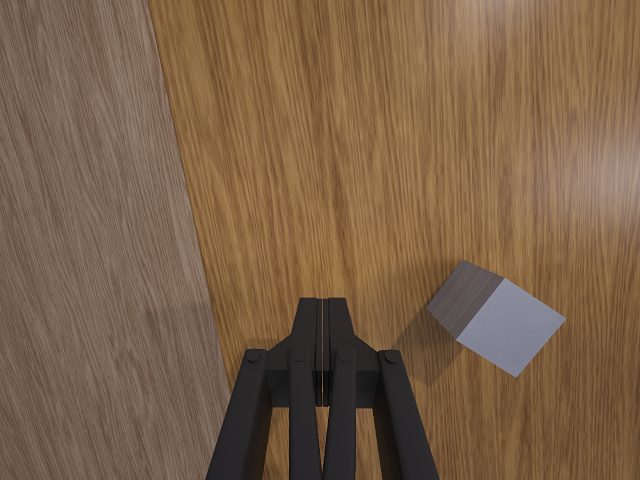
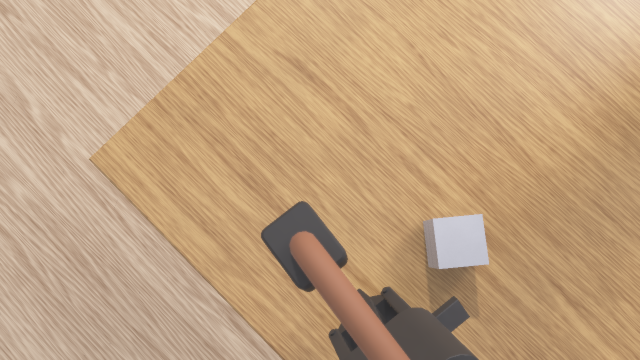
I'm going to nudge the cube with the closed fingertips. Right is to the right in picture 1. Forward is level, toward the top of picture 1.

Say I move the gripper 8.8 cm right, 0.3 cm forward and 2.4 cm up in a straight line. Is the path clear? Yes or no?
Yes
